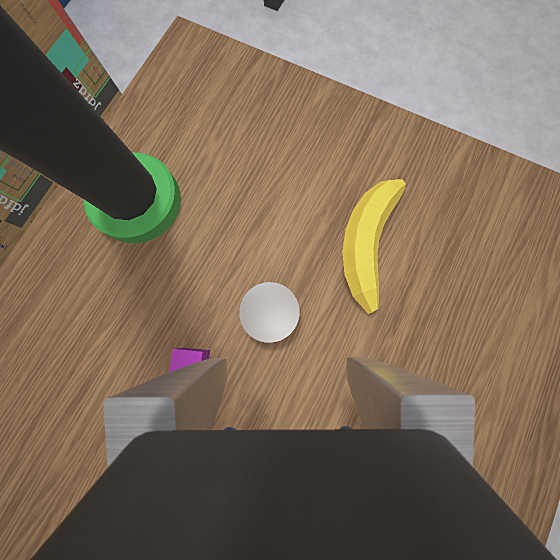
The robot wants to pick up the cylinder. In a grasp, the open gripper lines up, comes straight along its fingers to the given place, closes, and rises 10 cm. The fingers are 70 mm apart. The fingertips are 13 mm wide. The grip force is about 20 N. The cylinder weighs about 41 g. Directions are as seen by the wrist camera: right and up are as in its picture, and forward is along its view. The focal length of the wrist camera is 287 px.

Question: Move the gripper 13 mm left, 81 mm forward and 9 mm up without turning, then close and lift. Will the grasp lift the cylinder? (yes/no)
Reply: no
